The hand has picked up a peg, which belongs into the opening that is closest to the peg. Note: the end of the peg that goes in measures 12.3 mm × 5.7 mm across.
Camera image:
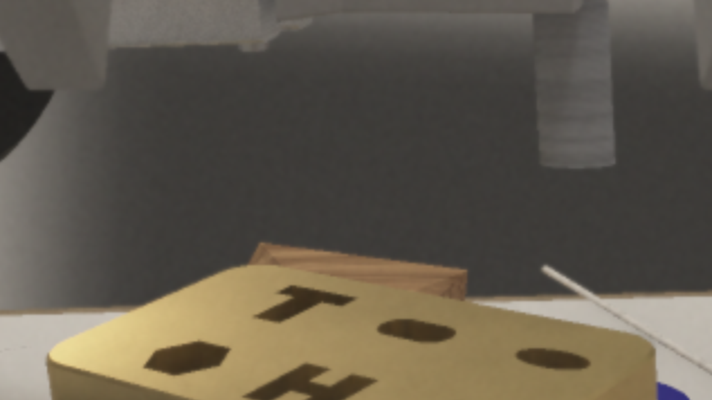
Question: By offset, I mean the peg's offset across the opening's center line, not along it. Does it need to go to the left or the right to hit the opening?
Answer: left

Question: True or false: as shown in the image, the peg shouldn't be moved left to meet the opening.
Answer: False

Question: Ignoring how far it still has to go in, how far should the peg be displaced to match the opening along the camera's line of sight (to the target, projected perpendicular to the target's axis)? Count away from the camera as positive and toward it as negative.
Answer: -5 mm

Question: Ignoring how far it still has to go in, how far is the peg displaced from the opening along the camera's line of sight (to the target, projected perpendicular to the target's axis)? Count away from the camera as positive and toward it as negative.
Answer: +5 mm

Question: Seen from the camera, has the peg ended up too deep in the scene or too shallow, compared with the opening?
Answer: Too deep
